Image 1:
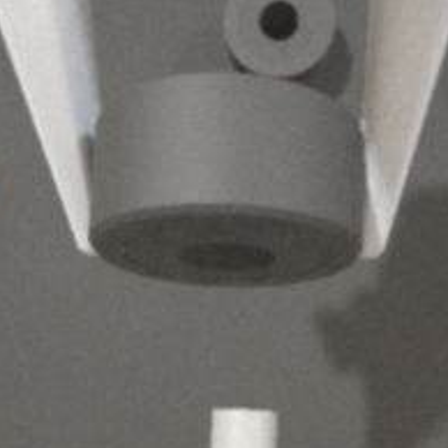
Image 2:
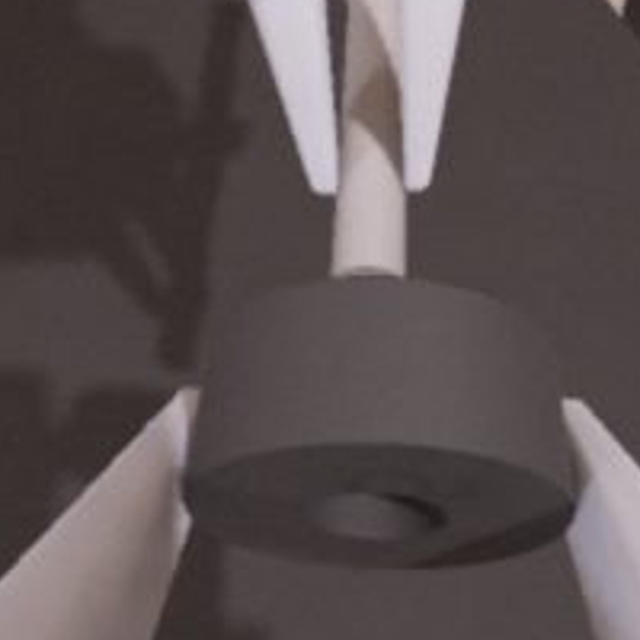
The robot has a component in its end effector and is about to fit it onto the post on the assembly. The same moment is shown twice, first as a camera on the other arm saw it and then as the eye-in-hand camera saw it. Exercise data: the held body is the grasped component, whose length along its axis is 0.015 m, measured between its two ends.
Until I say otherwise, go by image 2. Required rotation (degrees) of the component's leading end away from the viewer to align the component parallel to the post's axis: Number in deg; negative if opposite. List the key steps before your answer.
Leading end at [381, 363]
10 mm back along its center line: [378, 459]
If it were straight, that would be at [378, 459]
The difference has a component of 0.0 px toward the viewer
At about 3.88 px/mm, that's 0.0 / 3.88 = 0.0 mm
Its tail end leans asin(0.0 / 10) = 0° that way
Final answer: 0

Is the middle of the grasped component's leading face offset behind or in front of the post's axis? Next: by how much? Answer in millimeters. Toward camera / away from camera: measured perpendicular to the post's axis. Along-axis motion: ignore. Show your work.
Image 2: leading end at [381, 363], post at [367, 286]
Image 1: leading end at [226, 257], post at [244, 411]
Let g be the gap along the axis, d the offset away from image 2's camera, and s the offset to the right in image 2
s ≈ 1.8 mm
In image 2 it looks 7.8 mm out along the axis: 0.85 g + 0.52 d = 7.8
In image 1 it looks 20.0 mm out along the axis: 1.0 g - 0.03 d = 20.0
Solving: g = 19.5 mm, d = -16.9 mm
Final answer: 16.9 mm in front

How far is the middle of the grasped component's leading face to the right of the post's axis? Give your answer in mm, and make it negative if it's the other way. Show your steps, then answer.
Leading end at [381, 363], post at [367, 286]
Gap along the axis ≈ 19.5 mm
Pushed straight on, it lands at [384, 211]
Its miss has a component of 14.3 px to the right
Scale that way ≈ 8.02 px/mm
Offset = 14.3 / 8.02 = 1.8 mm
Final answer: 1.8
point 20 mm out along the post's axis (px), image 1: [248, 284]
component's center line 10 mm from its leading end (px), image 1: [228, 185]
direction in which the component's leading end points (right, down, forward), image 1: [-0.03, 0.99, -0.15]
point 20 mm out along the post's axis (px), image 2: [362, 432]
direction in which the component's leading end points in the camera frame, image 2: [0.04, -0.78, 0.63]
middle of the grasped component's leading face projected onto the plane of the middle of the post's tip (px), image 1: [221, 406]

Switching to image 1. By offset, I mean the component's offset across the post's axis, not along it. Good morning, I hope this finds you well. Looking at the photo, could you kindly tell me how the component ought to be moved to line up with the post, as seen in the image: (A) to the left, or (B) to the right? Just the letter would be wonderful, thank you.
B

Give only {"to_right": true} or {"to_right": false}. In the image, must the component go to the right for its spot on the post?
{"to_right": true}
